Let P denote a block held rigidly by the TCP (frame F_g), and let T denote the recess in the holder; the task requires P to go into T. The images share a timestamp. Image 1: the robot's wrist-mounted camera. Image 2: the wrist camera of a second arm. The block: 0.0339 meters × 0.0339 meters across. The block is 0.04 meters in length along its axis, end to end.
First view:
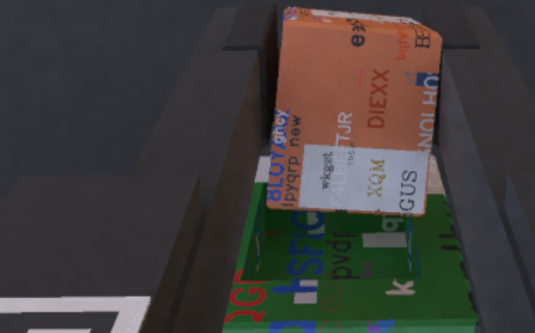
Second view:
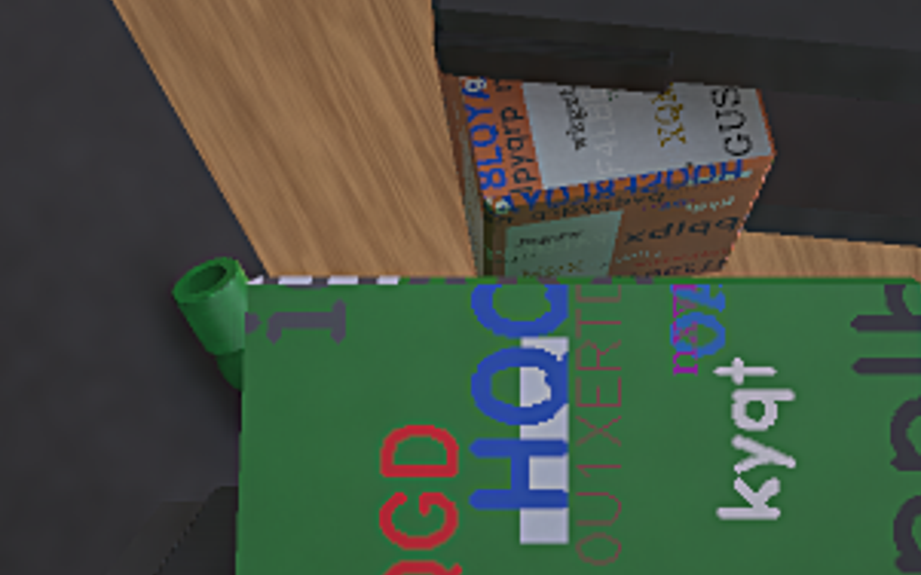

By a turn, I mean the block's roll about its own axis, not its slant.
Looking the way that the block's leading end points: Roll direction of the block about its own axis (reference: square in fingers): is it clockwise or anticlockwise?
Anticlockwise
